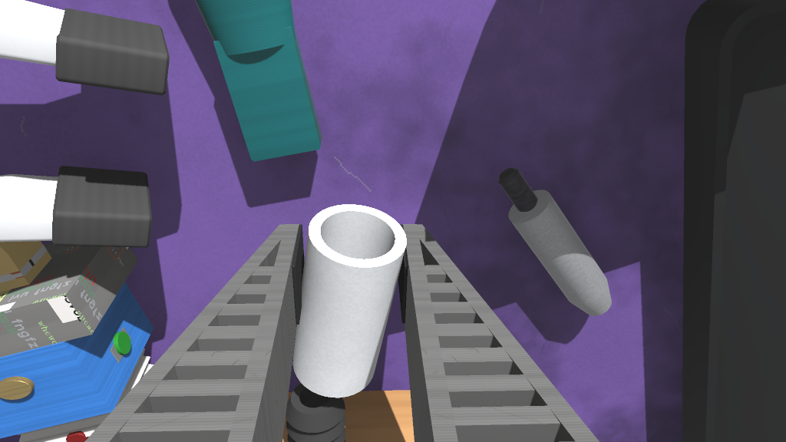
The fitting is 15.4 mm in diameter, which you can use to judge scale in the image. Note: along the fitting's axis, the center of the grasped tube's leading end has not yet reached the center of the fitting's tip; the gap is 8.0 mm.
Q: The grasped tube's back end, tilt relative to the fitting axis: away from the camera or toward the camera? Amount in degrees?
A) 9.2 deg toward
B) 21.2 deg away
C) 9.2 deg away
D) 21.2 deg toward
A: A
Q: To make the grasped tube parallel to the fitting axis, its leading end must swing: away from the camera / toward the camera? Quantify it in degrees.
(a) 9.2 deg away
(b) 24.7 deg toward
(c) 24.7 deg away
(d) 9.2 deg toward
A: d
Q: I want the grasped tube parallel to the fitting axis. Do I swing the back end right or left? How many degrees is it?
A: 7.7 deg left
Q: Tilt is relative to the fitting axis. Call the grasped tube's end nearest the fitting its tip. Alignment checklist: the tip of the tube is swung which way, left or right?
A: left
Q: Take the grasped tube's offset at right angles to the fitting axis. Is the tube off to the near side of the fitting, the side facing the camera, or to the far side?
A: far
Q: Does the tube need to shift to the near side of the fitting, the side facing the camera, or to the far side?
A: near
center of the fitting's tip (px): [314, 396]
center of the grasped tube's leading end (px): [334, 363]
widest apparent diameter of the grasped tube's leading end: 82 px
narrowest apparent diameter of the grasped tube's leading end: 65 px
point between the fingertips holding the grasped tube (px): [351, 252]
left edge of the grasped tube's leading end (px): [292, 363]
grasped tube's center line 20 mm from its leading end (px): [344, 308]
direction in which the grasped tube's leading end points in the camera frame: [-0.18, 0.78, 0.59]
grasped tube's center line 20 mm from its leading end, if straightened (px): [332, 299]
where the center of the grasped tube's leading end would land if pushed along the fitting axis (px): [335, 387]
